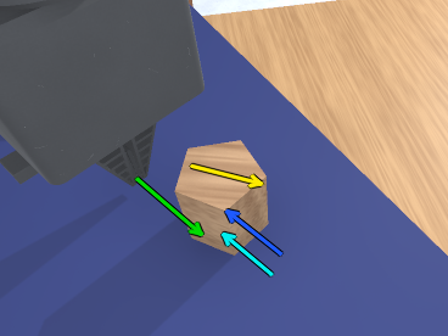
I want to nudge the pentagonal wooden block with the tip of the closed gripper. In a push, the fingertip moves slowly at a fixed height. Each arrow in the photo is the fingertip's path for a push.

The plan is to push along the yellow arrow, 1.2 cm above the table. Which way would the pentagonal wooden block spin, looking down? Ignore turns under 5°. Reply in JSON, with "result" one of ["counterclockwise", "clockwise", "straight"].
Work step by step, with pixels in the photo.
The push goes from [191, 166] to [260, 183].
In the photo, it goes mostly right.
The center of mass is at [224, 198]. Projected to the push's height, it's at [226, 208].
The push's line passes above the center of mass.
Pushing right, above the center of mass, turns it clockwise.
Answer: {"result": "clockwise"}
